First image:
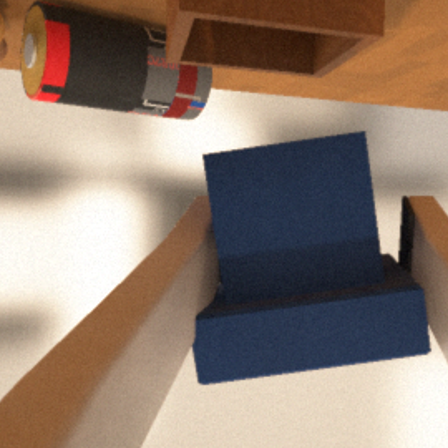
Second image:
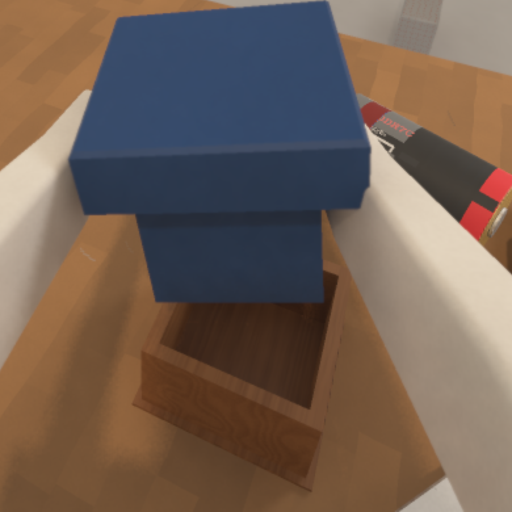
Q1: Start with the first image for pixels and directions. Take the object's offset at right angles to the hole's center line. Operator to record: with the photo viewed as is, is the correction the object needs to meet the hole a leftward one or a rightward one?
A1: Leftward
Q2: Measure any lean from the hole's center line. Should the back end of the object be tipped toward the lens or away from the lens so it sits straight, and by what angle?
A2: Toward the lens, 3°
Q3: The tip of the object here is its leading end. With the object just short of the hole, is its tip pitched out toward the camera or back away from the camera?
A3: Out toward the camera
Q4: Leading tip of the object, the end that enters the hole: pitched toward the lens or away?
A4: Toward the lens
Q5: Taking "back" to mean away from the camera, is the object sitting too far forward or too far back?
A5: too far back
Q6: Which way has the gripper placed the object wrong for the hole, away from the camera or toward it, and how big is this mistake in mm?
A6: Away from the camera, 4.0 mm.
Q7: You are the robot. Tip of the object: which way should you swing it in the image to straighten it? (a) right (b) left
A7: a
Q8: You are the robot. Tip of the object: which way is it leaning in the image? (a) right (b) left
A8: b
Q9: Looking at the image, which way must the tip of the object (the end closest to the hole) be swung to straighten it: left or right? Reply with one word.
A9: right
